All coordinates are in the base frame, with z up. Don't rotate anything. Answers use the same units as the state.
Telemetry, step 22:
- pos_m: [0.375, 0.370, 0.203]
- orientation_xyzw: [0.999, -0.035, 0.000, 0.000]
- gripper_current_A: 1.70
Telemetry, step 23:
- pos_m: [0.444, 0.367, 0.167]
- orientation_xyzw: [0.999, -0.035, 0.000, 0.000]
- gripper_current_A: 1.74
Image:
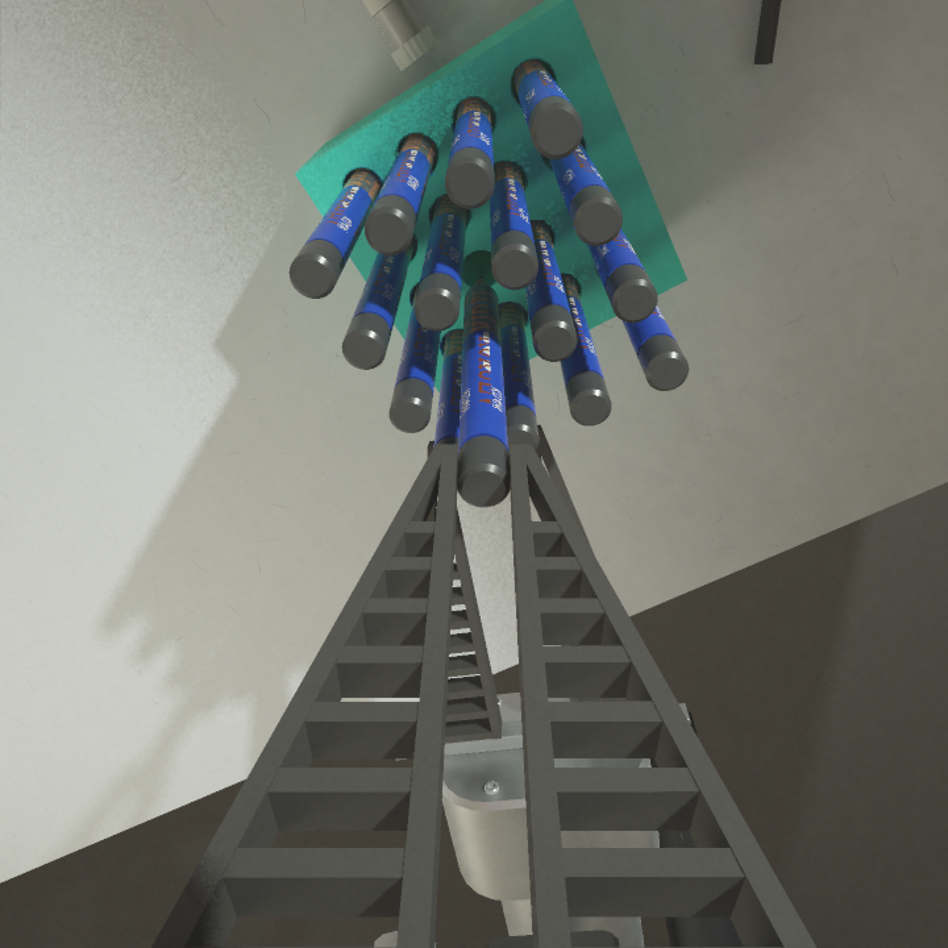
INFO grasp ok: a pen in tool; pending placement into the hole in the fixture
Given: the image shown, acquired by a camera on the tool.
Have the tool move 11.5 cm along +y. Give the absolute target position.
[0.444, 0.482, 0.167]
